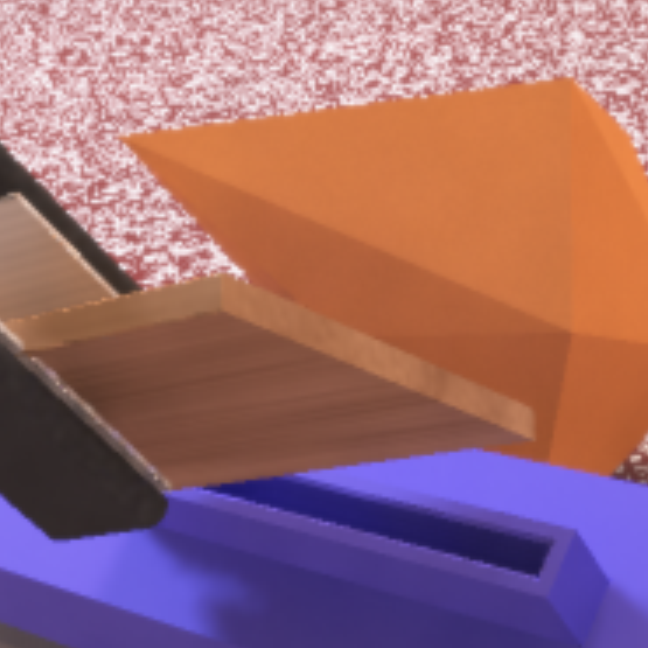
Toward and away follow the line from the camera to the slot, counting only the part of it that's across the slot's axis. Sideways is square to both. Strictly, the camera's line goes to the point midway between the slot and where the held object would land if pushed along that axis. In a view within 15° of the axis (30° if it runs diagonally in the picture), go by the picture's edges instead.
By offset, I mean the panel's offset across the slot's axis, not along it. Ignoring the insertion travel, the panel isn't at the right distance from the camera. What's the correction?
Bring it closer to the camera.

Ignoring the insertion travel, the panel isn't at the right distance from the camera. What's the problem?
It's too far from the camera.

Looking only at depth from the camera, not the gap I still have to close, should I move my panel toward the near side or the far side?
Toward the near side.

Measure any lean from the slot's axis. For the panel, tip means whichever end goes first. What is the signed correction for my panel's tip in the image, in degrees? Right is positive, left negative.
-18°

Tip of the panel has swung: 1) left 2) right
2

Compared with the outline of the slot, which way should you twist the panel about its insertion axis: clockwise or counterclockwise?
Twist it clockwise.

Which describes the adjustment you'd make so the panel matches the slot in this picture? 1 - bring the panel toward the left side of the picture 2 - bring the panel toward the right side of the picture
1

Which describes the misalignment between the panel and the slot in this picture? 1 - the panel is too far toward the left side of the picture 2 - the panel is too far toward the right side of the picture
2

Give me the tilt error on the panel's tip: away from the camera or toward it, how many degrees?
Away from the camera, 10°

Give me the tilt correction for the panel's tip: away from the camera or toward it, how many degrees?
Toward the camera, 10°

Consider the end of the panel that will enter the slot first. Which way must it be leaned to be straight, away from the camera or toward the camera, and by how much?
Toward the camera, 10°
